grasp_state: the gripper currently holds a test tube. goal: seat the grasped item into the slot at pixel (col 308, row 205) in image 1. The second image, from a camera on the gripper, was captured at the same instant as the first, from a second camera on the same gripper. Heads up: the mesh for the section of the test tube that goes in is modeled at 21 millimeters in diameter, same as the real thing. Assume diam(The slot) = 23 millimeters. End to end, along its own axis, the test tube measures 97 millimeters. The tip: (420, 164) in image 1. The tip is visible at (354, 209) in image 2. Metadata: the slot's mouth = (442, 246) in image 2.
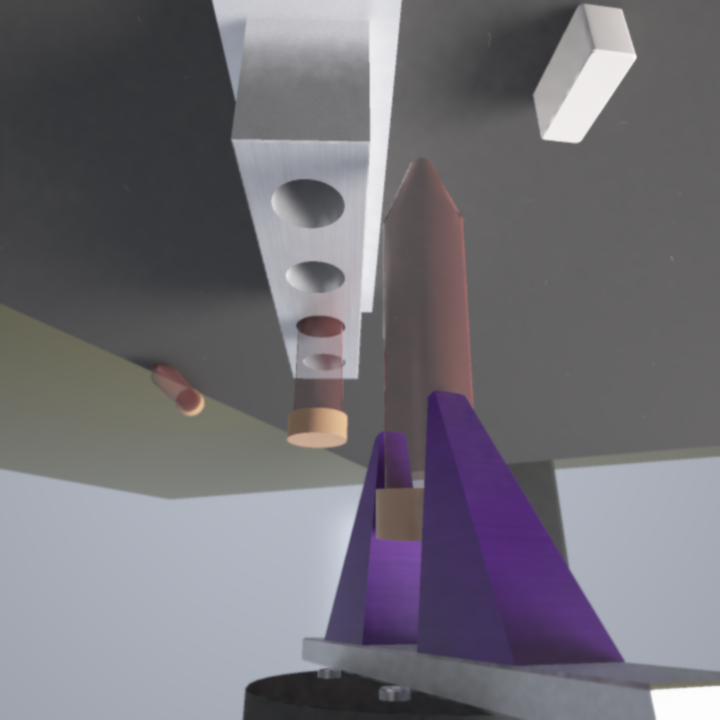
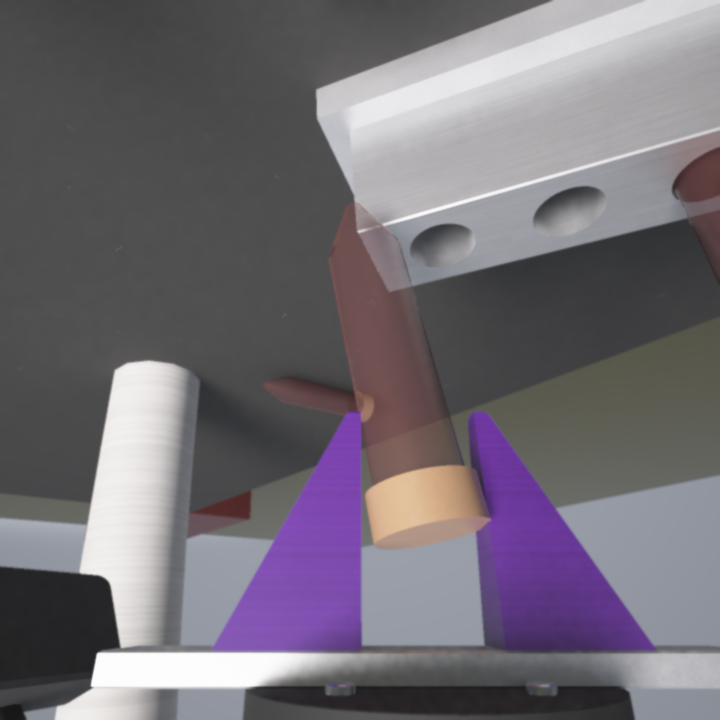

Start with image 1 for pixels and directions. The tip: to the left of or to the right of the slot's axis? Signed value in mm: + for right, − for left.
+32.8
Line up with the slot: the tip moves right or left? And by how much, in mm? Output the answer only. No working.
32.8 mm left
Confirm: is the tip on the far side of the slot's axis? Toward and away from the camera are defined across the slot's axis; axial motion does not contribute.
No
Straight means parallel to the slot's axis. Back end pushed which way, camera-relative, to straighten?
Toward the camera.
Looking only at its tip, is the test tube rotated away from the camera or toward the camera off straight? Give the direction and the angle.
Toward the camera, 7°
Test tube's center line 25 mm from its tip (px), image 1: (422, 246)
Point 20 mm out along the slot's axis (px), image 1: (305, 258)
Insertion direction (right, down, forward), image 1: [0.00, -0.92, 0.39]
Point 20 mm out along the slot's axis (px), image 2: (450, 293)
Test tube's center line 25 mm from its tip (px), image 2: (369, 272)
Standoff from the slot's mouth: 3.5 mm
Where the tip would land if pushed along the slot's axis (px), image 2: (353, 200)
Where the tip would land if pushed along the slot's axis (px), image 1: (419, 154)
